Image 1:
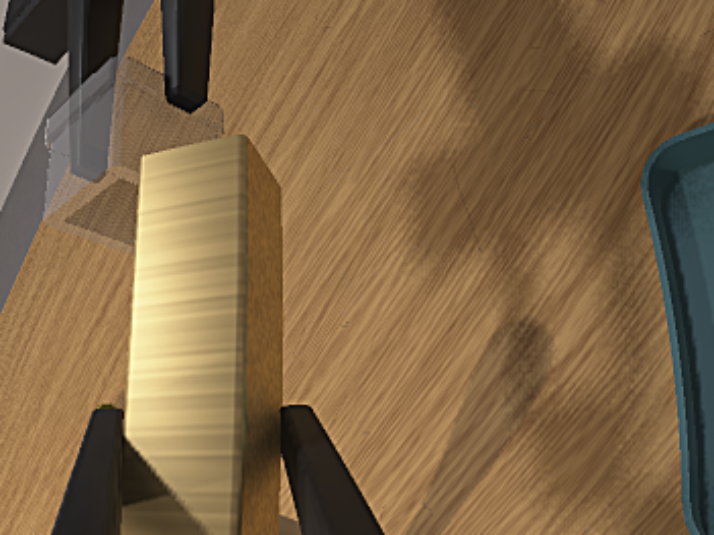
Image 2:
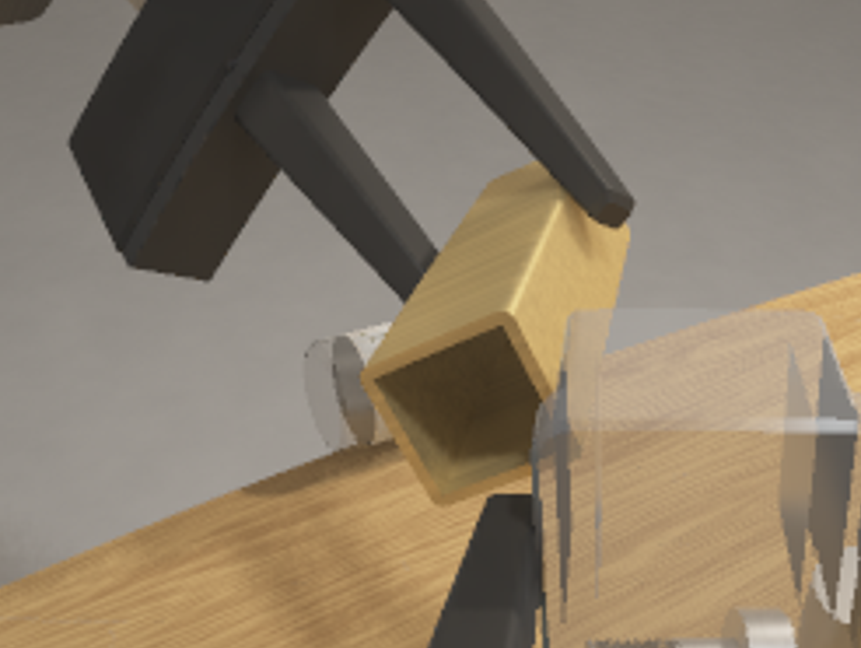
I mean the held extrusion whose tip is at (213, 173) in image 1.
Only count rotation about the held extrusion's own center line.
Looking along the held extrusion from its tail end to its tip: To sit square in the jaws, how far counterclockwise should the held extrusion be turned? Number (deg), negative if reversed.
-27
